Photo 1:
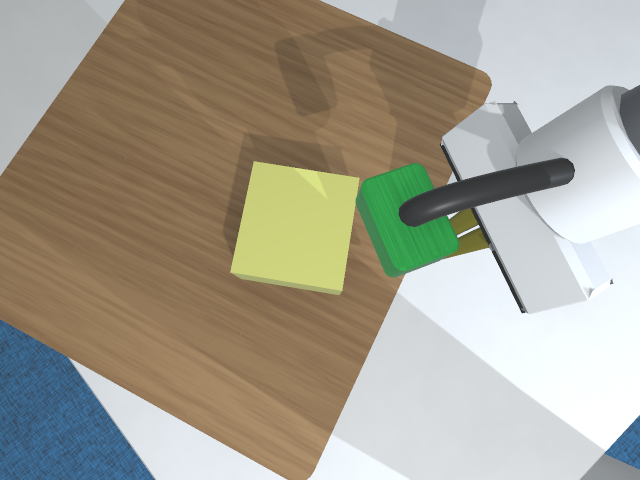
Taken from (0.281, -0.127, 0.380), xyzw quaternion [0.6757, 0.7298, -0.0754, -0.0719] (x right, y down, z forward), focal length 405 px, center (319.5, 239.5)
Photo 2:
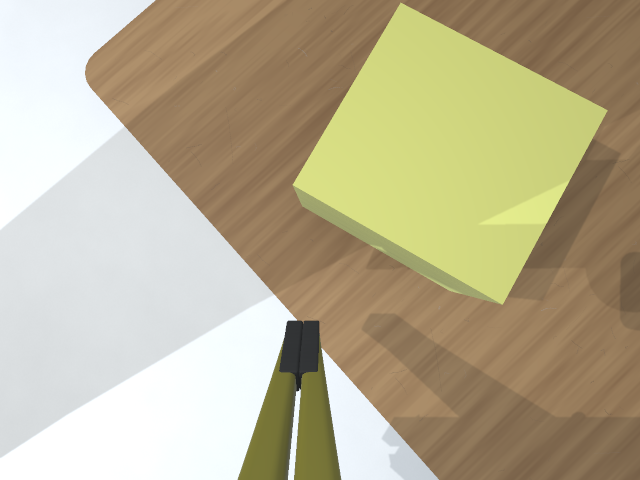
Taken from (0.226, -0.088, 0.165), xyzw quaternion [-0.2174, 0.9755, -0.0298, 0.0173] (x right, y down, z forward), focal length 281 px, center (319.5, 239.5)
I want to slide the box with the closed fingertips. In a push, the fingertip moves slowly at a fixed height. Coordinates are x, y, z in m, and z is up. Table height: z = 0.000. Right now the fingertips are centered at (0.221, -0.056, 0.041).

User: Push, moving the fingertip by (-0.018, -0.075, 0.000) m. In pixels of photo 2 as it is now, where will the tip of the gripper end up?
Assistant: (412, 192)

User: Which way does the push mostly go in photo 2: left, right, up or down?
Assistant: up

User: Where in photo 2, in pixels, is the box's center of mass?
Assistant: (428, 166)

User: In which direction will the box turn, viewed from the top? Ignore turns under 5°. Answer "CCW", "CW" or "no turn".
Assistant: no turn

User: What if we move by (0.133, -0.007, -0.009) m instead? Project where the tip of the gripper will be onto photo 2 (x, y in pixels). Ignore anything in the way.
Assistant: (65, 192)

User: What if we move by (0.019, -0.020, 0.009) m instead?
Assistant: (280, 270)

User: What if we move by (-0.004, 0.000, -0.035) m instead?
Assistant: (314, 316)

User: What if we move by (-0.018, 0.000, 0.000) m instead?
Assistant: (340, 347)

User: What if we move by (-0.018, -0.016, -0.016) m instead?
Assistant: (354, 306)

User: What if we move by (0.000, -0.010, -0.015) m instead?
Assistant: (314, 303)

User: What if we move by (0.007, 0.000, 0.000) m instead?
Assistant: (288, 322)
